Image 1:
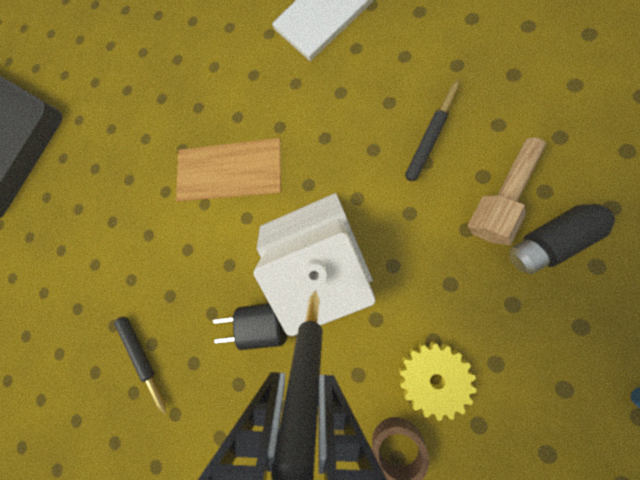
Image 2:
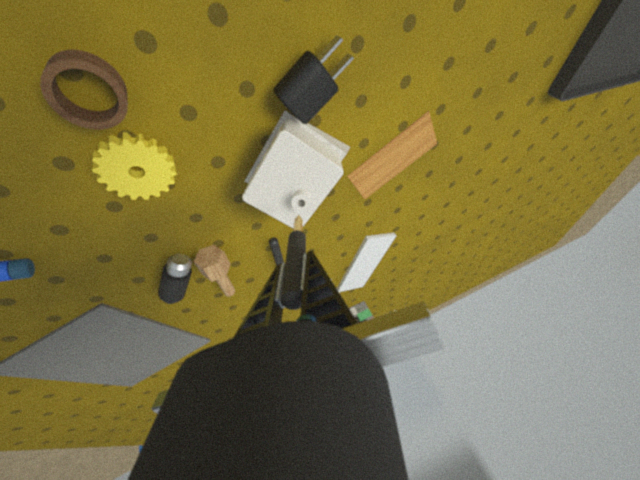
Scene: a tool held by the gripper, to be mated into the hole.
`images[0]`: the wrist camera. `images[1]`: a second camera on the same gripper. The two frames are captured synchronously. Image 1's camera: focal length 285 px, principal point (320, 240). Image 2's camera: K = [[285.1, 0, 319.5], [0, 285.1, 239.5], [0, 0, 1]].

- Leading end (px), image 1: (315, 290)
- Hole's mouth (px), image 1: (314, 275)
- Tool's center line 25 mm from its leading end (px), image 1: (311, 325)
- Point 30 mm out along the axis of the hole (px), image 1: (313, 306)
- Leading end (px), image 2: (298, 215)
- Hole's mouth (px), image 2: (301, 203)
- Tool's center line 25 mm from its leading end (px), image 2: (297, 235)
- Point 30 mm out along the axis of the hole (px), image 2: (299, 228)
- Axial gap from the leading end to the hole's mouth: 15 mm
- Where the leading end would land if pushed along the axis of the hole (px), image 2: (299, 203)
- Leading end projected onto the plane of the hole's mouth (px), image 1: (315, 276)

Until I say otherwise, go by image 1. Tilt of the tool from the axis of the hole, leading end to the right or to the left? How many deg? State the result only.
3 degrees right

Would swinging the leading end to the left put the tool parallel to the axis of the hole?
Yes

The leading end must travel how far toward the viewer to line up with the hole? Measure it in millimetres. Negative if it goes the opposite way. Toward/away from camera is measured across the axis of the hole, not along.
+1

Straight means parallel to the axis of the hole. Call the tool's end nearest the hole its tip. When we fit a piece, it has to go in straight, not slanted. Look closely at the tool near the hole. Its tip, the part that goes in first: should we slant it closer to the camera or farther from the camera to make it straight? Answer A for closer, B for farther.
B

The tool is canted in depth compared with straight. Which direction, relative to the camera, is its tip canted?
Toward the camera
